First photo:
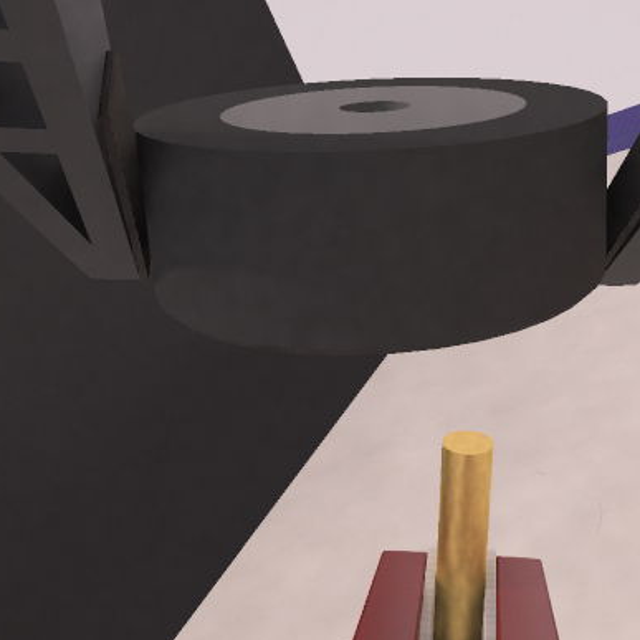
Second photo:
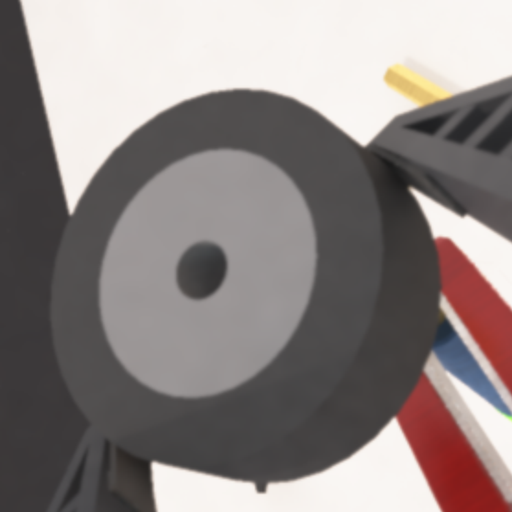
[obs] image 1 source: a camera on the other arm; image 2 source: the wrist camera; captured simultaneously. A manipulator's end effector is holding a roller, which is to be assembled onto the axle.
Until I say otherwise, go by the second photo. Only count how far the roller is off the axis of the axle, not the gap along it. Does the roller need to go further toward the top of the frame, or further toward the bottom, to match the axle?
Further toward the top

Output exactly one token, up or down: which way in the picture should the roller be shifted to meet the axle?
up

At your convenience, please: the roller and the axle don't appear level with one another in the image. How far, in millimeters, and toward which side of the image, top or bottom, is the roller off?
Toward the bottom, 13.5 mm

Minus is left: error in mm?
-3.4 mm

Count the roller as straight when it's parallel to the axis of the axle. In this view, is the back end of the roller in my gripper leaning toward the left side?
Yes

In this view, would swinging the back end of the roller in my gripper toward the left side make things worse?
Yes

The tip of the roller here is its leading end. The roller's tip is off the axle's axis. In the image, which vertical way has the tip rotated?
Up
